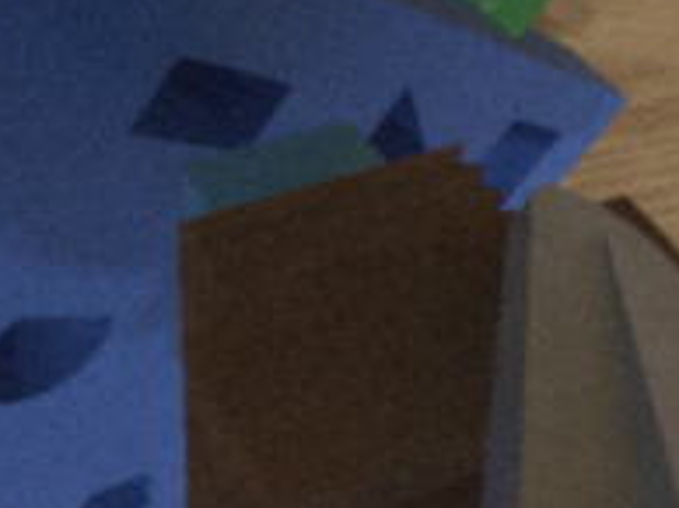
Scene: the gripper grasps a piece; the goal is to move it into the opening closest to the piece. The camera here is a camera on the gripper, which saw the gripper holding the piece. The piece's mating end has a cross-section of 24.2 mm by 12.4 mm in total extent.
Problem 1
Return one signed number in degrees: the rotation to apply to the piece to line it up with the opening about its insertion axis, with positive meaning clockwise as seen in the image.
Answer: 36

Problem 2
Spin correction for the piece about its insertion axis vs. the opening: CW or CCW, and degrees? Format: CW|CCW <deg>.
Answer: CW 36

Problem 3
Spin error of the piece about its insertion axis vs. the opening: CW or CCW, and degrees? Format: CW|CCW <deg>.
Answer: CCW 36

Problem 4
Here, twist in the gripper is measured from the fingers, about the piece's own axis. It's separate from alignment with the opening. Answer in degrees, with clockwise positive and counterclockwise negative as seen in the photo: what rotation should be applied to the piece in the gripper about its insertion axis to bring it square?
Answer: +30°

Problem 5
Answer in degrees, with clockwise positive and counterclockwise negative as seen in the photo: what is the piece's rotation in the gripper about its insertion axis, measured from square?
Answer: -30°

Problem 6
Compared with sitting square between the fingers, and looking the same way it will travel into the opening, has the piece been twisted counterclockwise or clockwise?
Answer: counterclockwise

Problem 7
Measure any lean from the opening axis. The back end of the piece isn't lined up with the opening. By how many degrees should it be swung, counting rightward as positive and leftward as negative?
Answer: +6°

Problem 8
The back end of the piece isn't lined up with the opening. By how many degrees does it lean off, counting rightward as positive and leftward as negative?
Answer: -6°

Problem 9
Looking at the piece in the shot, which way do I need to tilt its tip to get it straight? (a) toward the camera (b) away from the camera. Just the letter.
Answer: a

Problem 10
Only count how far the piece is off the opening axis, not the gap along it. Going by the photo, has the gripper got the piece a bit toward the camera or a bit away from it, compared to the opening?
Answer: A bit away from the camera, 2.9 mm.

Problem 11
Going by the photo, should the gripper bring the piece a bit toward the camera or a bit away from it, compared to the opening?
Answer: A bit toward the camera, 2.9 mm.

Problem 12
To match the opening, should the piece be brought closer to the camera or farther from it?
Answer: Closer
